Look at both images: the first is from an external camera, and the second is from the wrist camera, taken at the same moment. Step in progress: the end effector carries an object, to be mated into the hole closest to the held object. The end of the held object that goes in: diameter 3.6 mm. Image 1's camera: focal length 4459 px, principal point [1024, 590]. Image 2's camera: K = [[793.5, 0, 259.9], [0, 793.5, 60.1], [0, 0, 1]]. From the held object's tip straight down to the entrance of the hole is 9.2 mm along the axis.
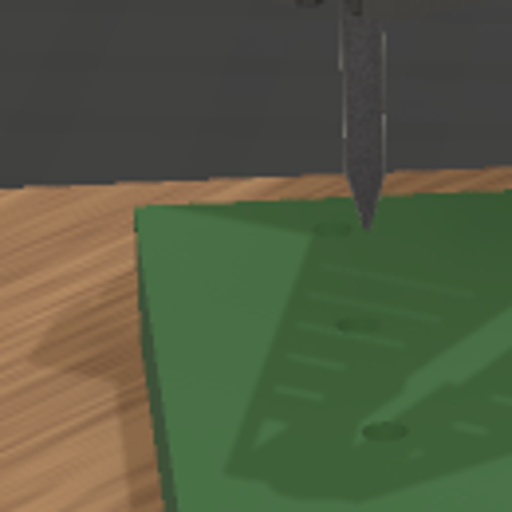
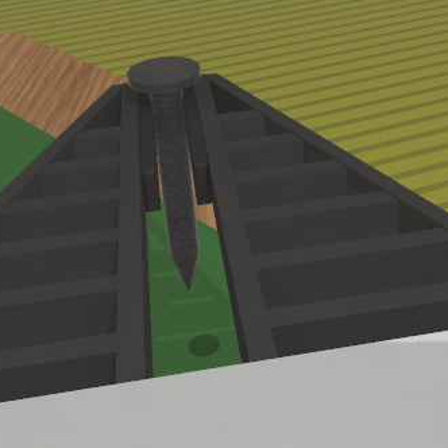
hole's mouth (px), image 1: [357, 325]
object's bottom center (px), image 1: [367, 229]
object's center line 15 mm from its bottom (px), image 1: [362, 67]
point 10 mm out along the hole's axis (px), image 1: [355, 219]
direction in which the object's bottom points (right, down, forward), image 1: [-0.04, 0.90, 0.43]
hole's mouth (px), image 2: [204, 345]
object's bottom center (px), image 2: [188, 288]
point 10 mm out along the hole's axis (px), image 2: [197, 281]
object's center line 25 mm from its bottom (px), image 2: [167, 105]
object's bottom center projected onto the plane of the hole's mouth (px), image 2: [195, 346]
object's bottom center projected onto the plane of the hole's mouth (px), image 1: [369, 327]
